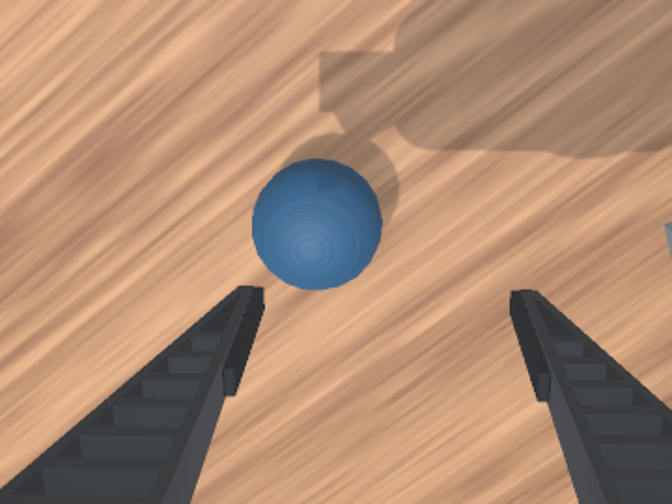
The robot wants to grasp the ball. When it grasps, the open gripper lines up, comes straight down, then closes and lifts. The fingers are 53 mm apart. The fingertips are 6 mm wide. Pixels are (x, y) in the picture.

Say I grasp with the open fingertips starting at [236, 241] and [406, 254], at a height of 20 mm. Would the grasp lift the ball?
Yes
